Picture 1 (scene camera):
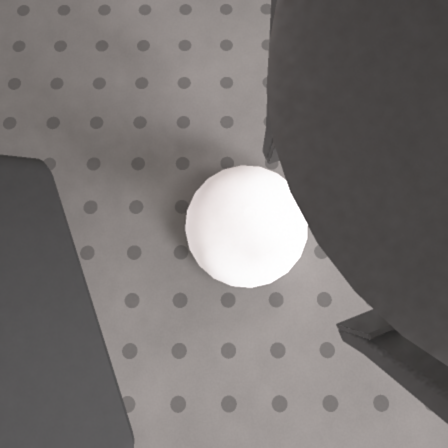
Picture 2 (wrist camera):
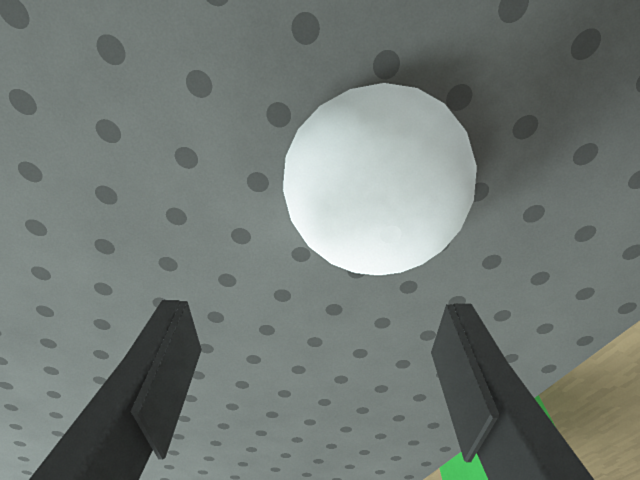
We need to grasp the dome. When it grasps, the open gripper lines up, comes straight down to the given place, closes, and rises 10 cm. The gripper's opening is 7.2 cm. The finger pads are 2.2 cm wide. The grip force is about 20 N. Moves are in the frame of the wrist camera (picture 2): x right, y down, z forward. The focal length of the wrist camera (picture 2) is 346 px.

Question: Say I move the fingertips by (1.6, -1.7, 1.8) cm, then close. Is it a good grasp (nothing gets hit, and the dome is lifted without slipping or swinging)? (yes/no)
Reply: no

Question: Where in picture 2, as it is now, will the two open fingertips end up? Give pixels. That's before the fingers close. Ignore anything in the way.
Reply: (259, 265) and (465, 267)

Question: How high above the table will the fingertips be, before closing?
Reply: 2.4 cm

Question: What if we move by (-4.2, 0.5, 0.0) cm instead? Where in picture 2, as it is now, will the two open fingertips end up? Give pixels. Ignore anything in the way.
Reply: (55, 344) and (297, 346)

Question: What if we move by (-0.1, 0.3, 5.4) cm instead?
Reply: (236, 302) and (394, 304)

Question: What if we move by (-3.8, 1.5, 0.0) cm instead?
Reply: (68, 377) and (311, 379)

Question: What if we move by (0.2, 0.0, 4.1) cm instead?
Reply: (237, 301) and (409, 303)
